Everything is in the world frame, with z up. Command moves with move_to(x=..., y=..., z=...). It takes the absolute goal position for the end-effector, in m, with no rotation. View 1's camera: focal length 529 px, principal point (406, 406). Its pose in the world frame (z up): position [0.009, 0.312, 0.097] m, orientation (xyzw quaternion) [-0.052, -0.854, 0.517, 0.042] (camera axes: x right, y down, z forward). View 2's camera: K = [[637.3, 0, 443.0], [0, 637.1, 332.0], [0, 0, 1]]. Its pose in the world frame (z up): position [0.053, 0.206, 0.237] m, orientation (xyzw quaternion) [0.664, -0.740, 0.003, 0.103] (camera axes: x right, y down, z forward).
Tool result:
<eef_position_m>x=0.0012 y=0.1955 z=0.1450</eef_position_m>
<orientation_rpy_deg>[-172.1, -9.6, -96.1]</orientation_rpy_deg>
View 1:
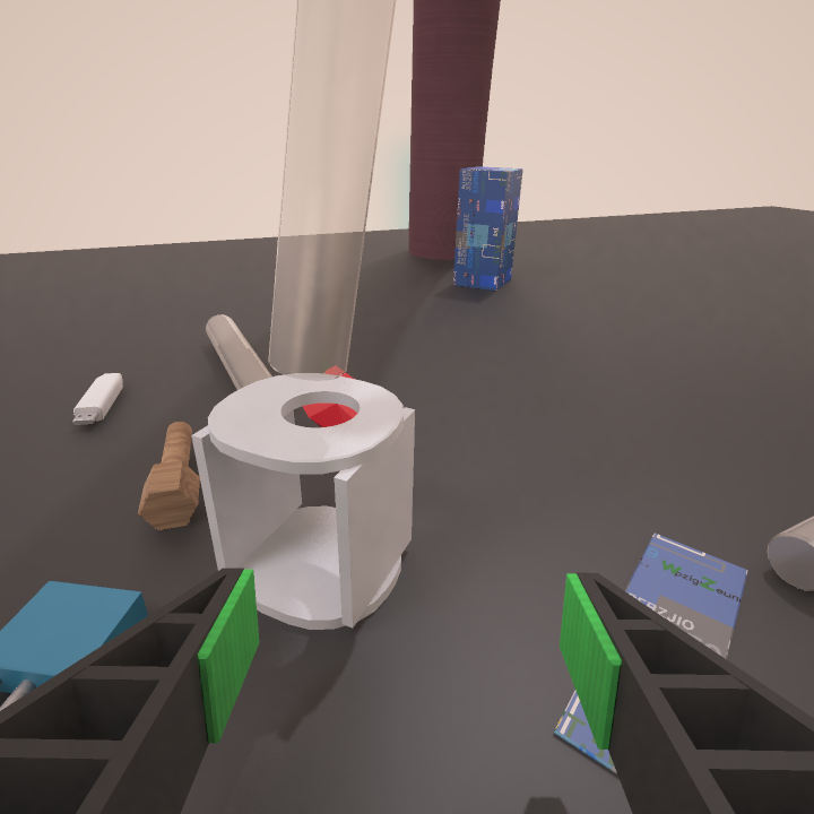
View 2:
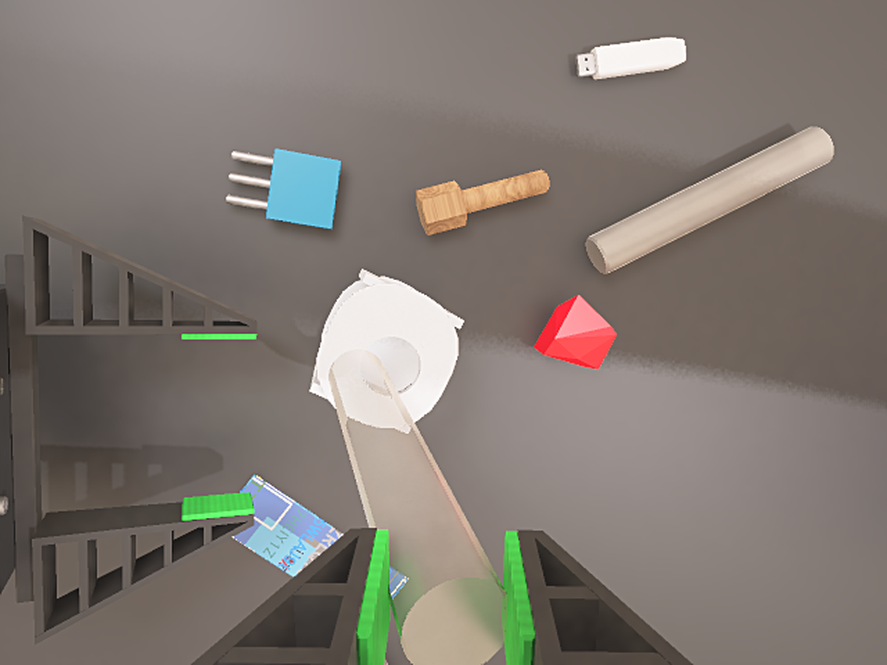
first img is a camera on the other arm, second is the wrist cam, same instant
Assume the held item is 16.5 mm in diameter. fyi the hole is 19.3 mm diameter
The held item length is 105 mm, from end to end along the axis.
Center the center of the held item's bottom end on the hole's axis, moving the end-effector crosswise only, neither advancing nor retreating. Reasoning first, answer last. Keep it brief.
Now at x=0.0012 y=0.1955 z=0.1450
Move by x=-0.0017 y=-0.0112 z=0.0000
x: 0.0012 - 0.0017 = -0.0005
y: 0.1955 - 0.0112 = 0.1843
z: 0.1450 + 0.0000 = 0.1450
So: move_to(x=-0.0005, y=0.1843, z=0.1450)
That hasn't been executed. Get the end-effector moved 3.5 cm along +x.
move_to(x=0.0362, y=0.1955, z=0.1450)
